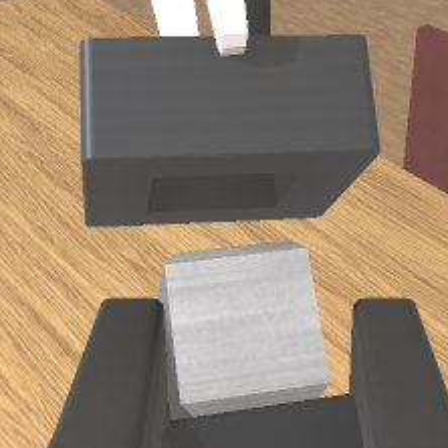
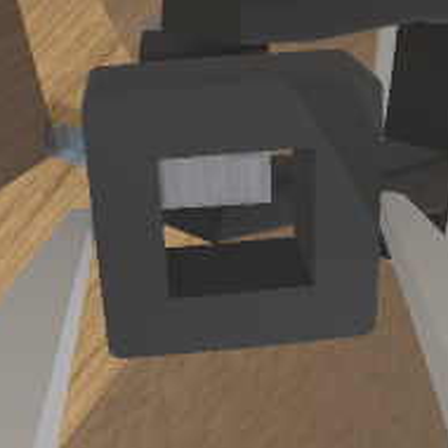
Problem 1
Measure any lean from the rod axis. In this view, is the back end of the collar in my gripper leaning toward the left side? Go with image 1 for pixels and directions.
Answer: No
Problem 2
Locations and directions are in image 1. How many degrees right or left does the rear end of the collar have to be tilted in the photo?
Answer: 4° left.
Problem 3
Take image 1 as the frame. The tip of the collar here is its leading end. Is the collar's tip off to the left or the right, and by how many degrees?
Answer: The left, 4°
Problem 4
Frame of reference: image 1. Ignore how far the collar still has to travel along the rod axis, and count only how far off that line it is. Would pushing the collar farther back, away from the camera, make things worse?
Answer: No
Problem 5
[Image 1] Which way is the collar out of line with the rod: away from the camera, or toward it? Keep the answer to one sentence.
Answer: It is out of line toward the camera.
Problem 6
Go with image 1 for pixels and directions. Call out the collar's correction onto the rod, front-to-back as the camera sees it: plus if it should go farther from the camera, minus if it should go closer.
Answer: +2.1 mm
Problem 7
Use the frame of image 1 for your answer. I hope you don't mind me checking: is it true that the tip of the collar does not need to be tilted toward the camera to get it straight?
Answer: No
